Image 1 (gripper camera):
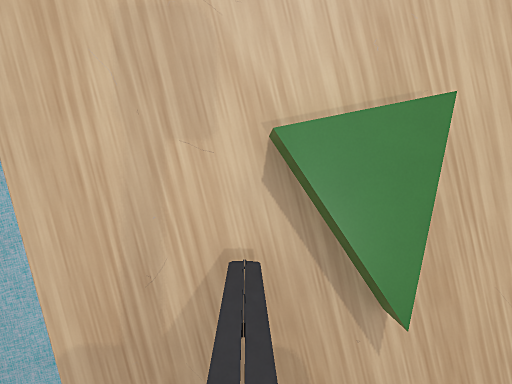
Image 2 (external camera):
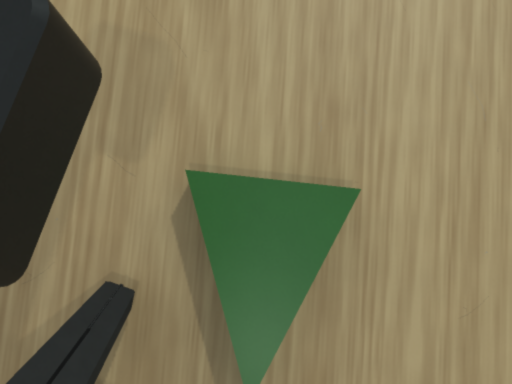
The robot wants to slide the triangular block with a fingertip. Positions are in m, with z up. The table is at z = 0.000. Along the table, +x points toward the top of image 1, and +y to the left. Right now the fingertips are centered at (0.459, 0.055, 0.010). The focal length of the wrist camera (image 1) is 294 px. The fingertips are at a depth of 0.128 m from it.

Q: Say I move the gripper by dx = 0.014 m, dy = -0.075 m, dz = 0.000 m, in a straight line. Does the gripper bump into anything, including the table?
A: Yes.

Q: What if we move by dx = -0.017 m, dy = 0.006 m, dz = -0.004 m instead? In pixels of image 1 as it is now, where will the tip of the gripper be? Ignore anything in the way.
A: (230, 303)

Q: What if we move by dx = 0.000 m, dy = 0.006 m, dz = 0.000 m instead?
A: (229, 267)
